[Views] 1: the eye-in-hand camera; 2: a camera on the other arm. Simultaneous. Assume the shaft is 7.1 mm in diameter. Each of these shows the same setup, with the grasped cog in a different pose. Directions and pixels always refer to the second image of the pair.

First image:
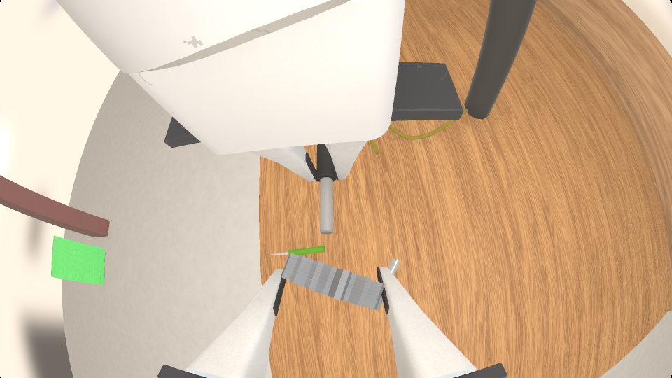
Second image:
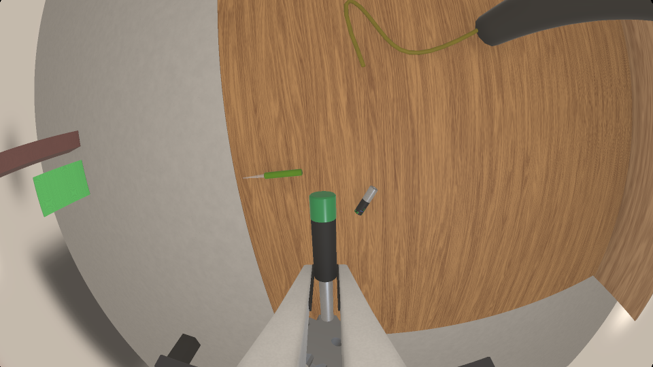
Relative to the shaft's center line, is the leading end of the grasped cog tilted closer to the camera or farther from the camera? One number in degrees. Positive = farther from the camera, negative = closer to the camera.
1.1

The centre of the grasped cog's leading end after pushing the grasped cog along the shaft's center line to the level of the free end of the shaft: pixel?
(336, 320)

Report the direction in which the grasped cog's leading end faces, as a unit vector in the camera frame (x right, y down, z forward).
[0.31, -0.93, -0.20]

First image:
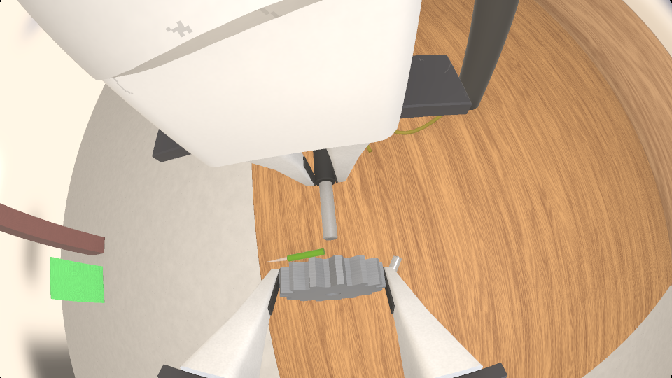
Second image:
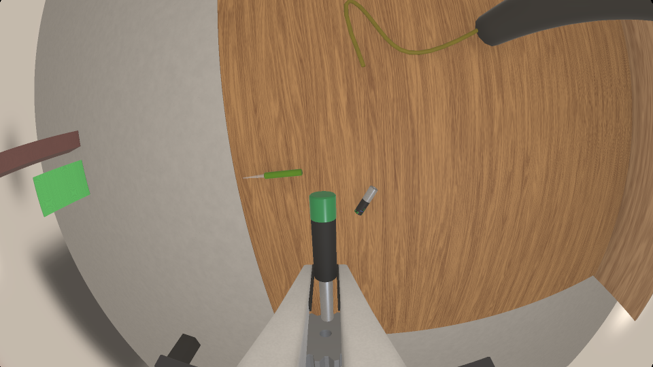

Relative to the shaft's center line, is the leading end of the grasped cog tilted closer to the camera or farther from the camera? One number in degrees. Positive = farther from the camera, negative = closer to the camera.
9.3

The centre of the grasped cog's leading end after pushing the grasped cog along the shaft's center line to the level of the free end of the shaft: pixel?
(324, 316)

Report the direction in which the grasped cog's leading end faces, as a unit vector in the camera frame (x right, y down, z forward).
[-0.04, -1.00, -0.07]

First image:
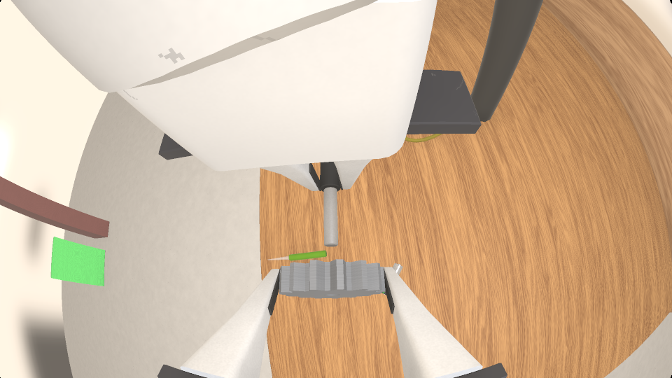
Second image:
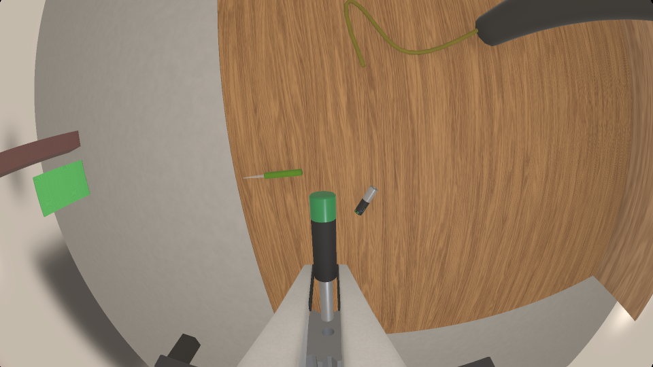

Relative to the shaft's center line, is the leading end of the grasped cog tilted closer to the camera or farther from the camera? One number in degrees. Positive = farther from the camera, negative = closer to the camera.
5.7

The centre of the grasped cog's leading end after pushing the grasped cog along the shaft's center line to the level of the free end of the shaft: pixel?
(327, 318)

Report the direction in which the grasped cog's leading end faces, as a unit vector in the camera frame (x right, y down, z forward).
[-0.04, -0.99, -0.13]

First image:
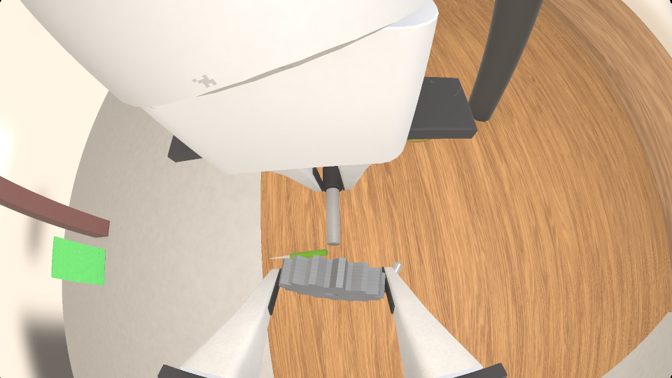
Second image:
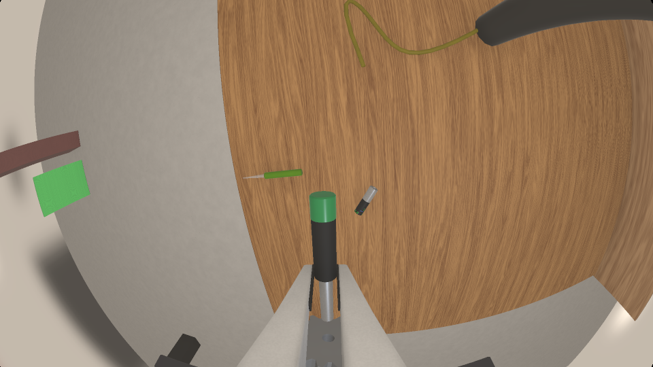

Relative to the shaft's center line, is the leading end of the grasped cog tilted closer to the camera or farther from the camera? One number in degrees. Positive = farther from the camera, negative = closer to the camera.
8.8

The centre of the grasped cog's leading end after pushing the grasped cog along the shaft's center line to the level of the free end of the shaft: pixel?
(327, 323)

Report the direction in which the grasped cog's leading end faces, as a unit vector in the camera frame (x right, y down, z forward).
[0.09, -0.99, -0.07]

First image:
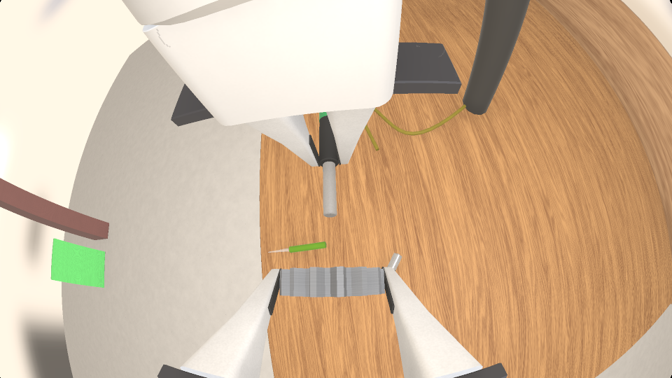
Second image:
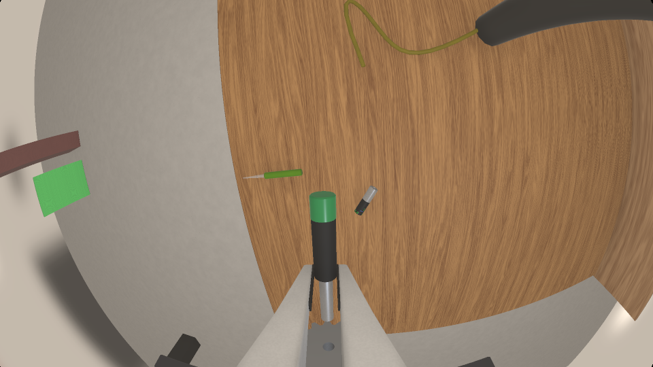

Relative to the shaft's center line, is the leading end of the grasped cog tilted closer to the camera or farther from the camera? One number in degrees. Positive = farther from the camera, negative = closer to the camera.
-0.5

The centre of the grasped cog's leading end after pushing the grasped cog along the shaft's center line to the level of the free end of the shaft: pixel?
(327, 317)

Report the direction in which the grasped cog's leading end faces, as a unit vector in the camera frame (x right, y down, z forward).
[-0.02, -0.97, -0.23]
